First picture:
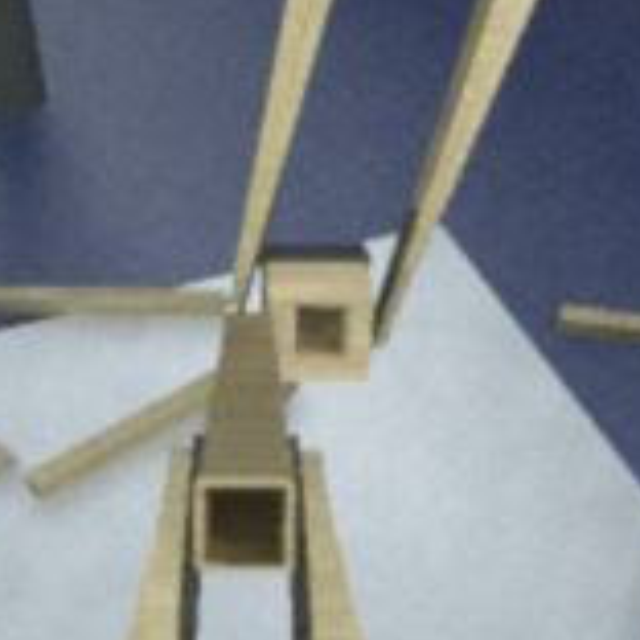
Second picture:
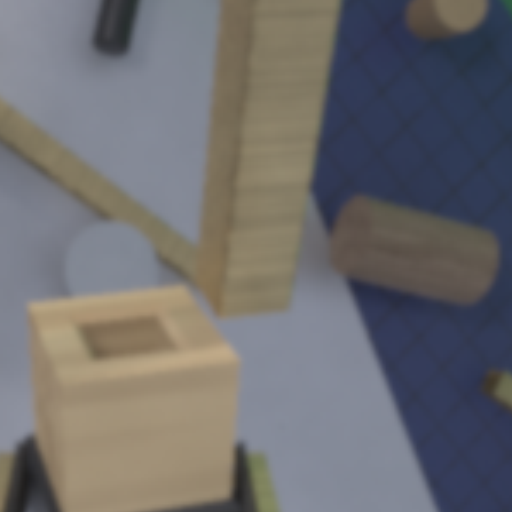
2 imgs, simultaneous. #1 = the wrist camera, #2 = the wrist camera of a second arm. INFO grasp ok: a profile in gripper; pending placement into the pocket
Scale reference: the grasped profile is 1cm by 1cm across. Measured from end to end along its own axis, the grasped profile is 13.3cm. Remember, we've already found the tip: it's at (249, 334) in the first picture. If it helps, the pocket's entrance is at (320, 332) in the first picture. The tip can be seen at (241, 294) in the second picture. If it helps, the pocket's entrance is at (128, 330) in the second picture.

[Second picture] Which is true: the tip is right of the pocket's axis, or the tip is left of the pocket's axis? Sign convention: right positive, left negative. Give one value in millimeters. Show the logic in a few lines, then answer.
Tip at (241, 294), pocket at (128, 330)
Gap along the axis ≈ 3.3 mm
Pushed straight in, it lands at (239, 317)
Its miss has a component of 111.1 px right
Scale that way ≈ 7.69 px/mm
Offset = 111.1 / 7.69 = 14.4 mm
Answer: +14.4

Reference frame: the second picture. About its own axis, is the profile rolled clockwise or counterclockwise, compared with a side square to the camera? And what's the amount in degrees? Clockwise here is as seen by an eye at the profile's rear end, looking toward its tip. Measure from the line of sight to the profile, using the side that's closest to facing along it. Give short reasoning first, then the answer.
Across its tip, its midline runs from (205, 299) to (277, 290)
Square to the camera, that would run from (203, 290) to (279, 299)
So it's rolled about 24° counterclockwise
Answer: Counterclockwise, 24 degrees

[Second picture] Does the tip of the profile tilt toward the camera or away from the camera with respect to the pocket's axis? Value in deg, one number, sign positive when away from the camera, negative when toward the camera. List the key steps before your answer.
Tip at (241, 294)
30 mm back along its center line: (270, 64)
If it were straight, that would be at (258, 55)
The difference has a component of 6.8 px toward the camera
At about 2.1 px/mm, that's 6.8 / 2.1 = 3.2 mm
Its rear end leans asin(3.2 / 30) = 6° that way, so its tip points away from the camera
Answer: +6

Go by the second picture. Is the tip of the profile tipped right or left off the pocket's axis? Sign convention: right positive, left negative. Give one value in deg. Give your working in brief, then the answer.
Tip at (241, 294)
30 mm back along its center line: (270, 64)
If it were straight, that would be at (258, 55)
The difference has a component of 11.3 px right
At about 8.93 px/mm, that's 11.3 / 8.93 = 1.3 mm
Its rear end leans asin(1.3 / 30) = 2° that way, so its tip points left
Answer: -2

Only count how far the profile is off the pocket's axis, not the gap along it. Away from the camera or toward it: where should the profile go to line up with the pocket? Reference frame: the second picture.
Toward it

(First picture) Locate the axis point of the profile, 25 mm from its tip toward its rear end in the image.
(248, 353)

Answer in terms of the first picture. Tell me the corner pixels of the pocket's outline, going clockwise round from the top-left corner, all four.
(295, 307), (346, 308), (344, 356), (294, 356)

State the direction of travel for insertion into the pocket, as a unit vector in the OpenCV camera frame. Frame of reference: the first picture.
[0.01, -0.31, 0.95]

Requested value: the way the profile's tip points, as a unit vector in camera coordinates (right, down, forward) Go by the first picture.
[0.01, -0.20, 0.98]

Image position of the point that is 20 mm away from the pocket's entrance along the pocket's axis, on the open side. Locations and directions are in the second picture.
(128, 179)

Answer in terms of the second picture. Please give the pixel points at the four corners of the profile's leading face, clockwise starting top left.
(192, 279), (263, 271), (291, 311), (217, 320)

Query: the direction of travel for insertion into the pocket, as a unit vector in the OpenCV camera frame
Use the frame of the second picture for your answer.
[0.00, 0.85, 0.53]

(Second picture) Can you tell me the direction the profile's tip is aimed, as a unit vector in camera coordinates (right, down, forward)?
[-0.04, 0.78, 0.62]

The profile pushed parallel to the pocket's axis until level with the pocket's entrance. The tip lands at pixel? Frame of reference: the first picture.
(249, 330)
